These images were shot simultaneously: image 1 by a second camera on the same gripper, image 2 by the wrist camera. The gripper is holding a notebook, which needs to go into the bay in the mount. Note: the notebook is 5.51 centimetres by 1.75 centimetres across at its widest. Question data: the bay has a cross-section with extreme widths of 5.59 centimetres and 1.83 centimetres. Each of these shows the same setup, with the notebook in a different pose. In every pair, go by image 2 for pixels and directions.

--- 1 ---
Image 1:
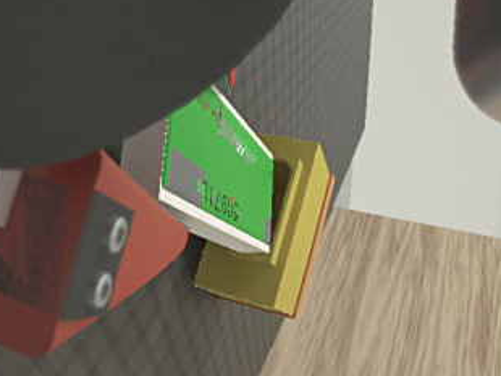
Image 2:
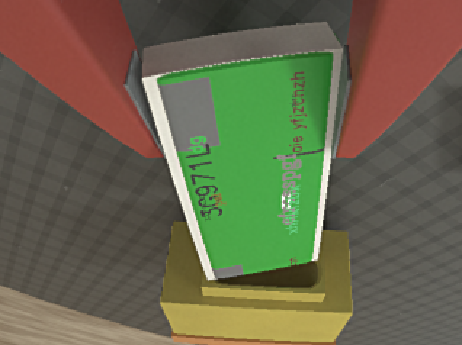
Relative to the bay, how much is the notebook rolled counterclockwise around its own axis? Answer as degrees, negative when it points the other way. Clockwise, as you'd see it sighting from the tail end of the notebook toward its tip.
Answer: 13
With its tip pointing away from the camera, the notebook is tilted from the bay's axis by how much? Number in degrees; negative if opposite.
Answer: -1
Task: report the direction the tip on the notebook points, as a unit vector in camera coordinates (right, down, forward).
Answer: [0.03, 0.54, 0.84]

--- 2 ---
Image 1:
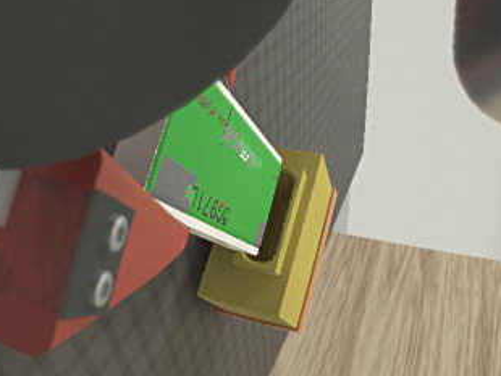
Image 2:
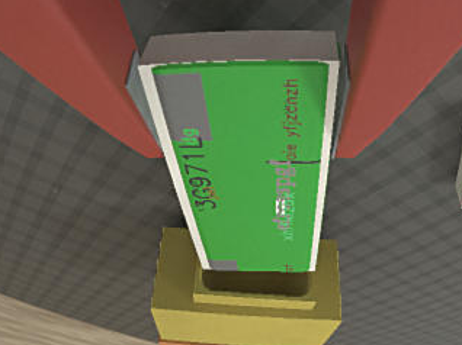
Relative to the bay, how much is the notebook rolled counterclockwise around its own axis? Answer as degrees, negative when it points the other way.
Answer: -1
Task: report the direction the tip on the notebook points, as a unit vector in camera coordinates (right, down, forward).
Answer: [0.03, 0.54, 0.84]

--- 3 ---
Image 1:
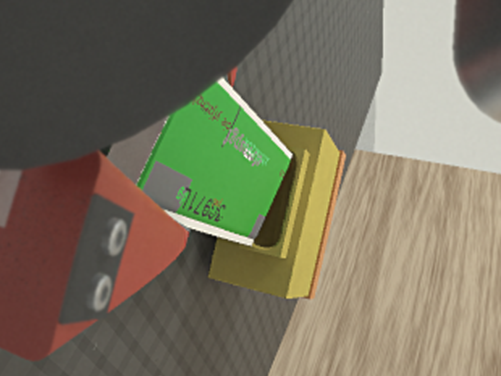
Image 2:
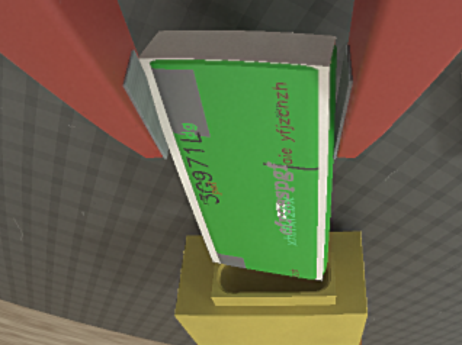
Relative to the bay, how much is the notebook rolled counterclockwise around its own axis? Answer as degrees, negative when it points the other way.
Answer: -11
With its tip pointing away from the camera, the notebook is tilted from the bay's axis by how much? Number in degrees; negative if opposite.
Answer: 0
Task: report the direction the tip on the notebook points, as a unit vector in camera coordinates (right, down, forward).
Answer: [0.08, 0.55, 0.83]
